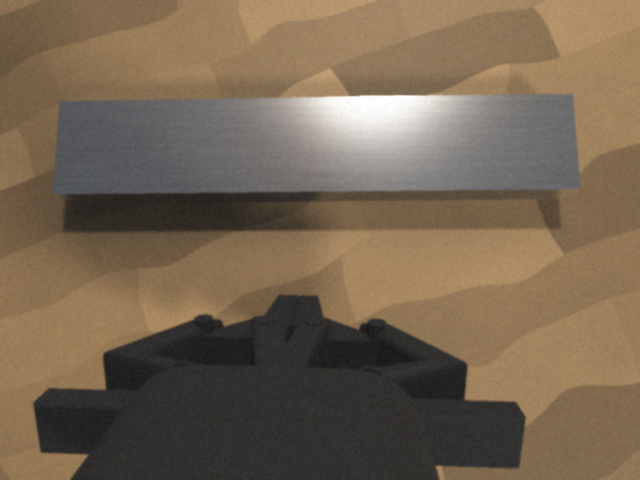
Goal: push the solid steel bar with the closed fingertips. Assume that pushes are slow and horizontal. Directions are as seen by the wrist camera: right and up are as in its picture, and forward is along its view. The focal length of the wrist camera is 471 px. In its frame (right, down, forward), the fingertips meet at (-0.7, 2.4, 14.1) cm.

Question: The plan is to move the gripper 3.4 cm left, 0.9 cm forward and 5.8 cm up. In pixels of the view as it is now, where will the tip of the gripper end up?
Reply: (191, 132)

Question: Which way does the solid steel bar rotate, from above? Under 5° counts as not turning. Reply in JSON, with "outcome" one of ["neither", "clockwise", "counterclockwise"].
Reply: {"outcome": "clockwise"}

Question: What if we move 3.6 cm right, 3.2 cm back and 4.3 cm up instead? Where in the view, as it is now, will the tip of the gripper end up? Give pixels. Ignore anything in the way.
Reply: (448, 156)
